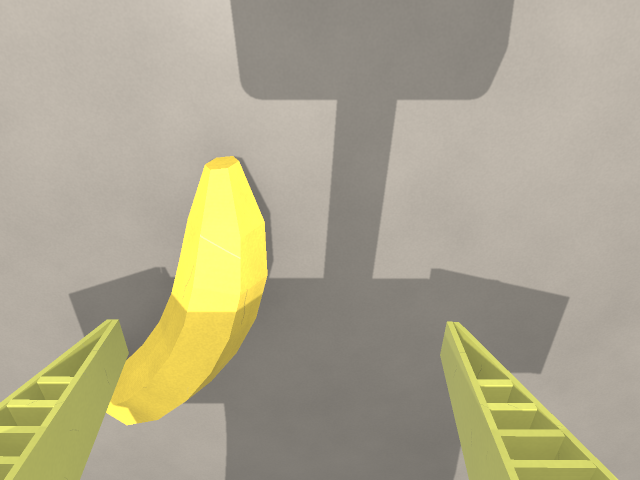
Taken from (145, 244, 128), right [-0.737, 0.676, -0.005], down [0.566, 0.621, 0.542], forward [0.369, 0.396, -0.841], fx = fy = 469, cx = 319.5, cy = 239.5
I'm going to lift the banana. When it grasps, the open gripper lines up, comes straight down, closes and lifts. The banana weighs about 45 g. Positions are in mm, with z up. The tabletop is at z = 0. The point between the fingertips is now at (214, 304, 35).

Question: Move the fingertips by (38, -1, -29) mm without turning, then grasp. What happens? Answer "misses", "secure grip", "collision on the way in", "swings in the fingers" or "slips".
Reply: secure grip
